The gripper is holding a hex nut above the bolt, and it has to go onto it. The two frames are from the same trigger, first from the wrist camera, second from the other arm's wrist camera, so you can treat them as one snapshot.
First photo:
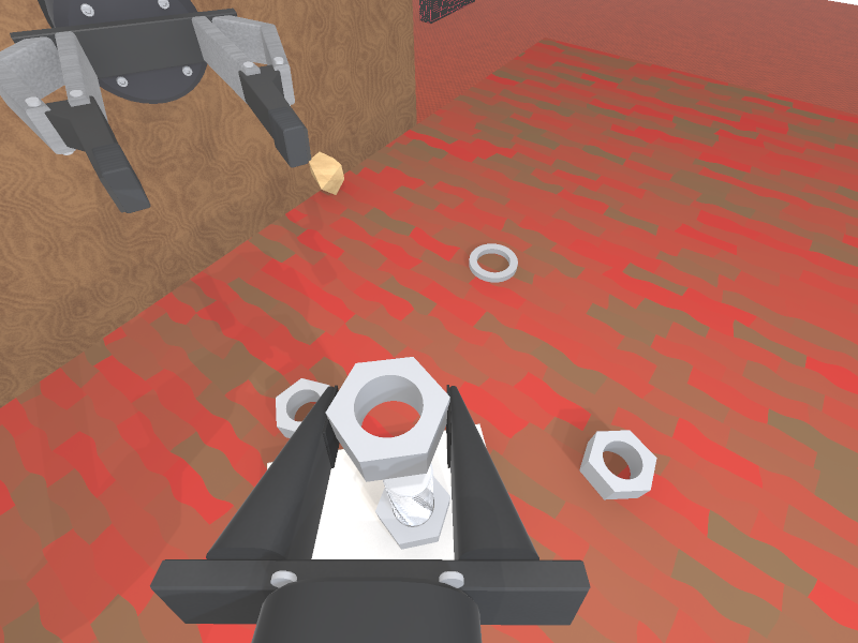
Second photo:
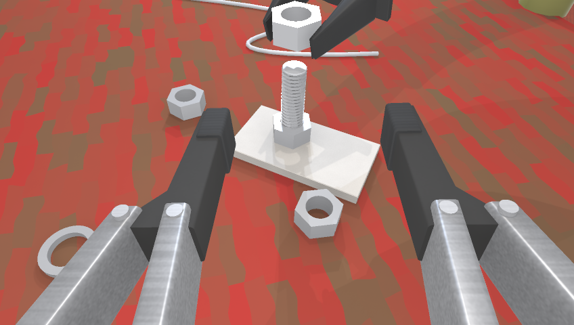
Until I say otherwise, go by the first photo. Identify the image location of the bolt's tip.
(406, 469)
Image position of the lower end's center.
(392, 428)
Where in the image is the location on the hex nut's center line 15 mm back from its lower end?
(389, 407)
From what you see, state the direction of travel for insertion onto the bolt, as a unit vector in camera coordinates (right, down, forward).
[0.01, 0.59, 0.80]
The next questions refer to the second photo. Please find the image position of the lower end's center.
(296, 37)
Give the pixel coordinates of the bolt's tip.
(294, 67)
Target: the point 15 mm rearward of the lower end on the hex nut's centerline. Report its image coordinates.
(296, 16)
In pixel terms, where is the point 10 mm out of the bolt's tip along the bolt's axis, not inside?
(295, 55)
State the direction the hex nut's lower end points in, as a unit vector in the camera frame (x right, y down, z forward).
[0.02, 0.65, 0.76]
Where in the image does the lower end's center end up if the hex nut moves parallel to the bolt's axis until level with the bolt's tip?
(294, 71)
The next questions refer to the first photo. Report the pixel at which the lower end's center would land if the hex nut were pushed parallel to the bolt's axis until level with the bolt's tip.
(398, 456)
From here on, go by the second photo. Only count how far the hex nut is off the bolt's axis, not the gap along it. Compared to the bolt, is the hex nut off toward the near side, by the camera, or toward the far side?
Toward the near side, 6 mm.
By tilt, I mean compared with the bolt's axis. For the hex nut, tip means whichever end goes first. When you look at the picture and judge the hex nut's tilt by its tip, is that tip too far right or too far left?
The tip is too far right.
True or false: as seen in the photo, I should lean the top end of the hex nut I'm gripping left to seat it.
False
